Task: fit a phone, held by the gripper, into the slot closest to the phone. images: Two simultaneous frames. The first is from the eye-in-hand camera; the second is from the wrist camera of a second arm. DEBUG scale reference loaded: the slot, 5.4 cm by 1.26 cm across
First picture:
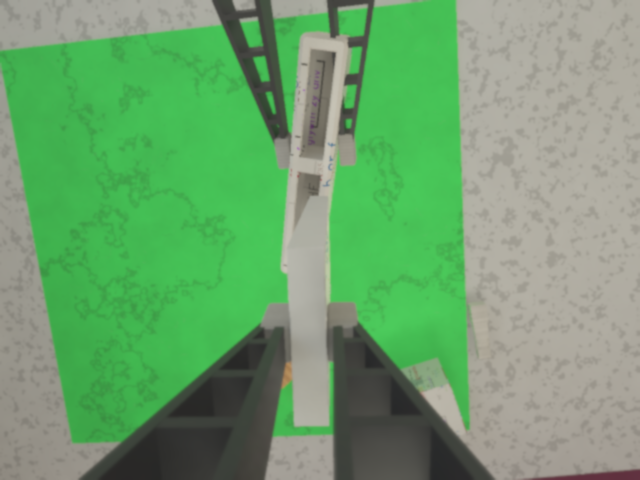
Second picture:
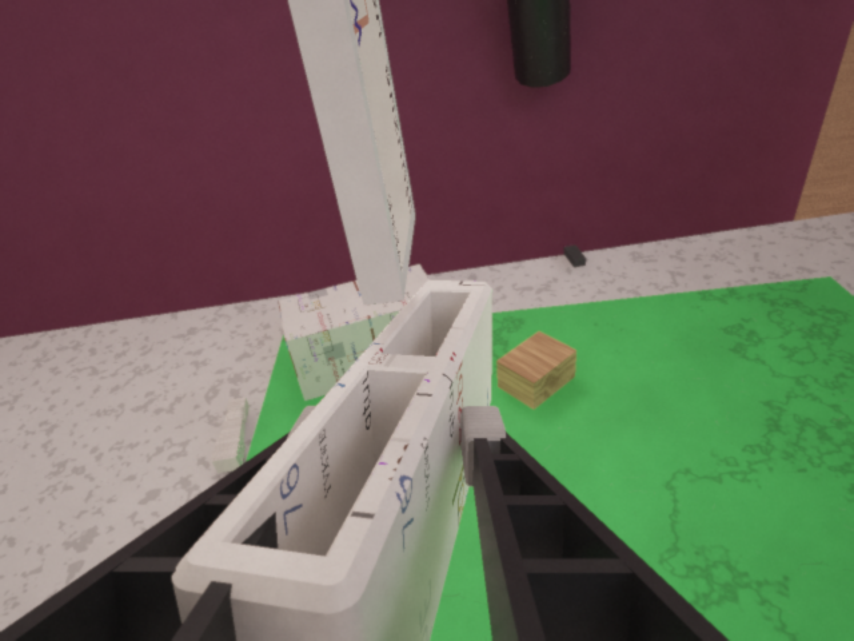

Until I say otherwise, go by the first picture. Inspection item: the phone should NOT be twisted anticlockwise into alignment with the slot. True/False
True
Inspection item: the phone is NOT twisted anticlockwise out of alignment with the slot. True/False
False
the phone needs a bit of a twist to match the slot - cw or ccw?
cw
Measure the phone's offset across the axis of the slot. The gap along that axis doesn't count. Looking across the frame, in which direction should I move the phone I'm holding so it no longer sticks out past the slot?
To the left.
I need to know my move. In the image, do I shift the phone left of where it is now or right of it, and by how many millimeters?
Left of it, 12.5 mm
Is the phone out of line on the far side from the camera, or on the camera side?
On the far side from the camera, 3.4 mm.
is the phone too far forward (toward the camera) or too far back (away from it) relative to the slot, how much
too far back, 3.4 mm
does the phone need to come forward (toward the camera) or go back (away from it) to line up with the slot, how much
forward, 3.4 mm
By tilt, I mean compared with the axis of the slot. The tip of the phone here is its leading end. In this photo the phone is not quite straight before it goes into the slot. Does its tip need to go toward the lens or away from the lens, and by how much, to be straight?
Toward the lens, 16°
